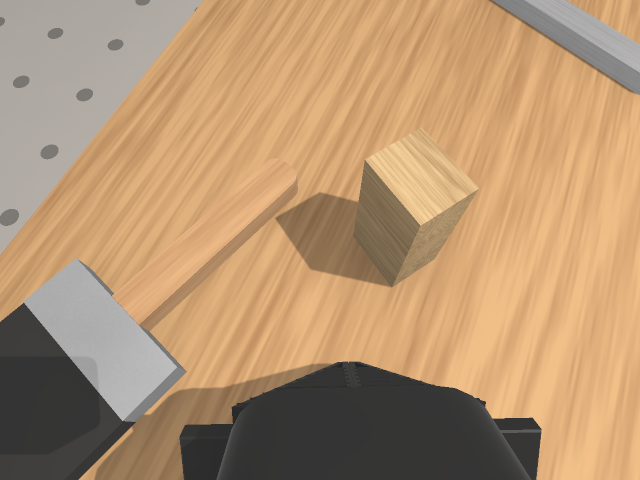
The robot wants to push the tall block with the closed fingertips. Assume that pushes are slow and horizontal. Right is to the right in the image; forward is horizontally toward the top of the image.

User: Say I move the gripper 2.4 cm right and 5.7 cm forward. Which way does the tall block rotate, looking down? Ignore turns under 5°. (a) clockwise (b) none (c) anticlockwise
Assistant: c

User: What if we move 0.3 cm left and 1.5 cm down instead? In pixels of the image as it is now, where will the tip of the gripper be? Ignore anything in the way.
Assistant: [338, 374]

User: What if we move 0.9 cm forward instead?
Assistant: [347, 347]
